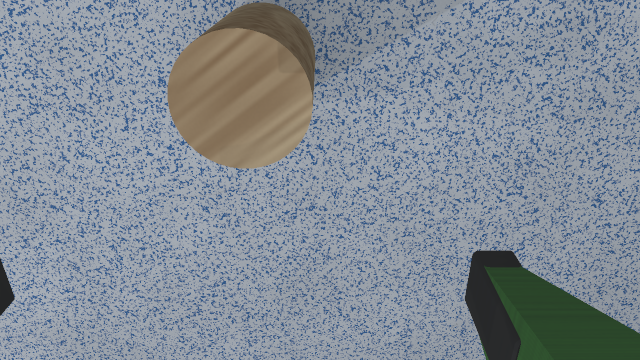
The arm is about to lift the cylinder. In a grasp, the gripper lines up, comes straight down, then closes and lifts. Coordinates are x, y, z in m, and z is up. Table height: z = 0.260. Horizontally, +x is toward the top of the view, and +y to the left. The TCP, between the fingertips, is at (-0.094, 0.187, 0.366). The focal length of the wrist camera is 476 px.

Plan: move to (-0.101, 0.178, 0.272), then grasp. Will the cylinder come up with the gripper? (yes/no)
no
